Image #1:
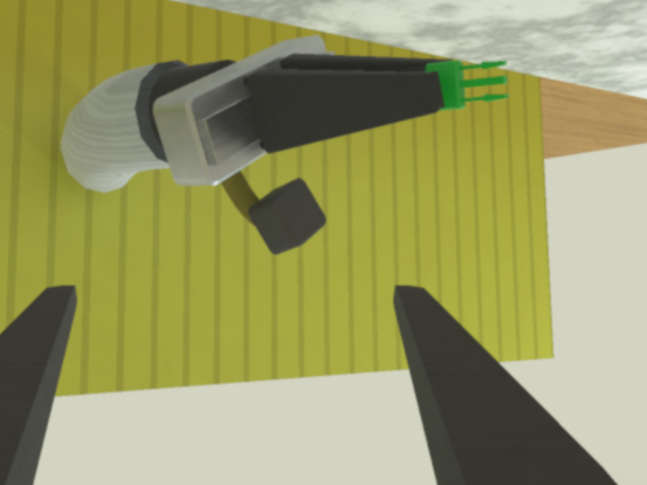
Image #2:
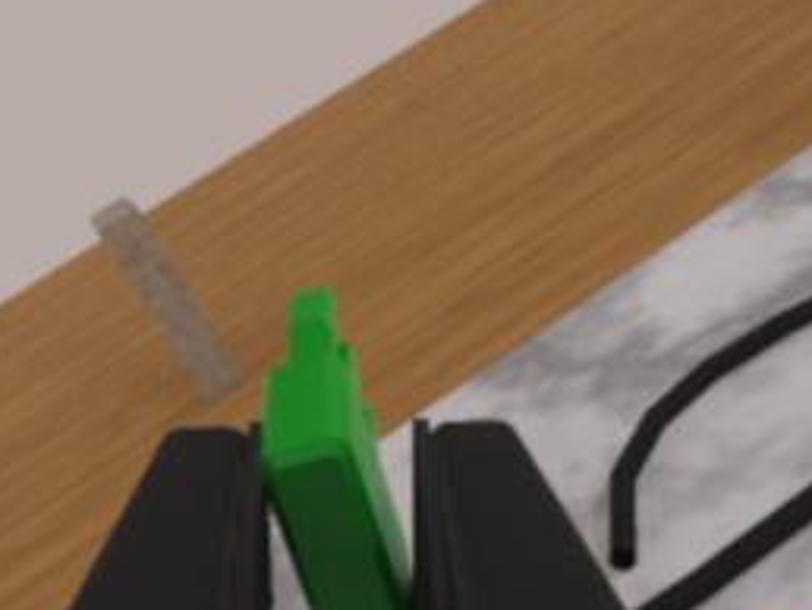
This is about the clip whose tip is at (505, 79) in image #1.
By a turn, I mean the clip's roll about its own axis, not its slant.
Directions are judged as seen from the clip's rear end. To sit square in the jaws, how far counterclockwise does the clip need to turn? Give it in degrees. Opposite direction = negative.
-15.6

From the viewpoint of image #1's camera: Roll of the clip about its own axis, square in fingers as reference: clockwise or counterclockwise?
clockwise

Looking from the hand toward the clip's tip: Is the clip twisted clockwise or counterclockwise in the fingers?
counterclockwise

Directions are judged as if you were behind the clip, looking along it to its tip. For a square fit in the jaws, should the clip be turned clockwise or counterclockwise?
clockwise
